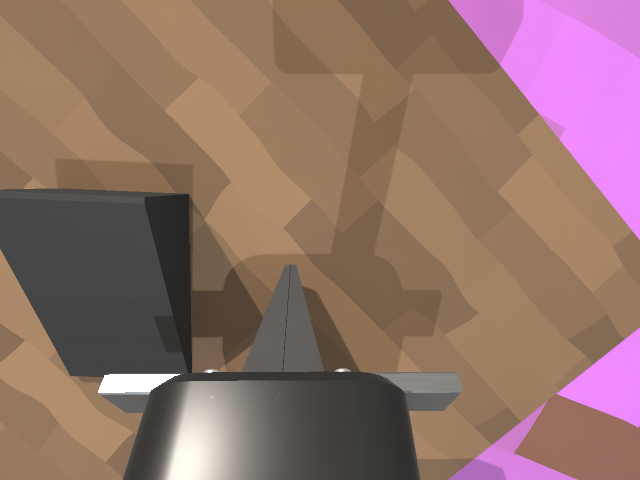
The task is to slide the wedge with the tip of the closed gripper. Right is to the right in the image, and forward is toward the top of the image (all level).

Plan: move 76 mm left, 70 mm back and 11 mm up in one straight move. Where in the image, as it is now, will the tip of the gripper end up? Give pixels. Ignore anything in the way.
(105, 445)

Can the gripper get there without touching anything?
Yes
